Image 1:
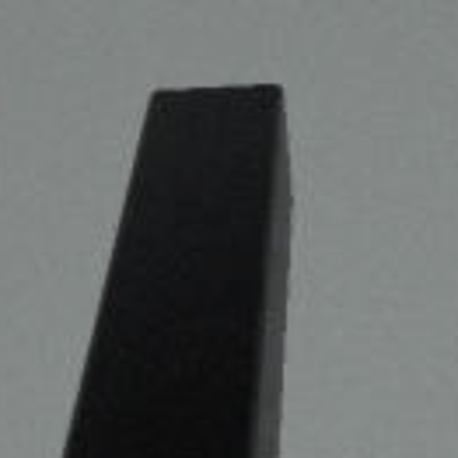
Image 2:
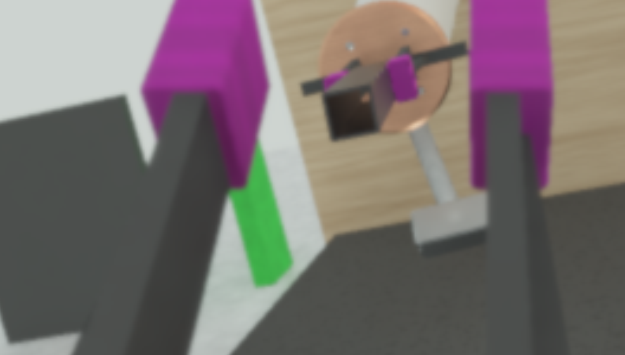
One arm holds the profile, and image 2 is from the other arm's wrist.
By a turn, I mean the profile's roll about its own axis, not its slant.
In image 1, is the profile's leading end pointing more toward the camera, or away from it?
Away
